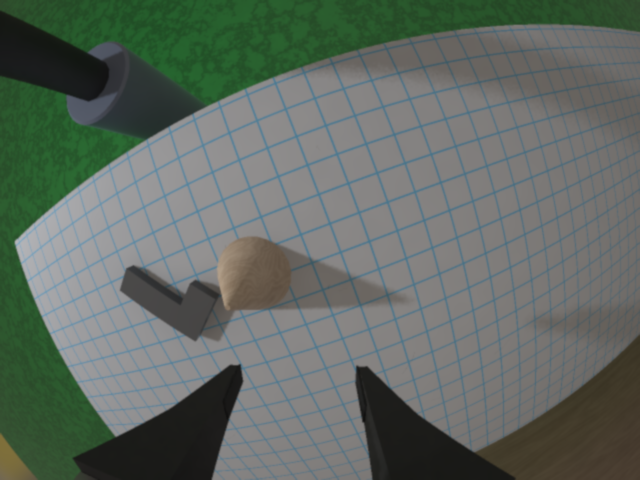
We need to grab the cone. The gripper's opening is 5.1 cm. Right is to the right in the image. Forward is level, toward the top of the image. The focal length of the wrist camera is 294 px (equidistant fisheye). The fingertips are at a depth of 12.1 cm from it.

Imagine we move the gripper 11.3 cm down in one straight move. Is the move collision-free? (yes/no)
no

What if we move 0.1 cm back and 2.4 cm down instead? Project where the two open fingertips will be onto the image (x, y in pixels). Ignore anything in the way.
(252, 349) and (350, 349)

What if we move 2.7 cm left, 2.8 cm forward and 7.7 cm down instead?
(227, 269) and (301, 270)
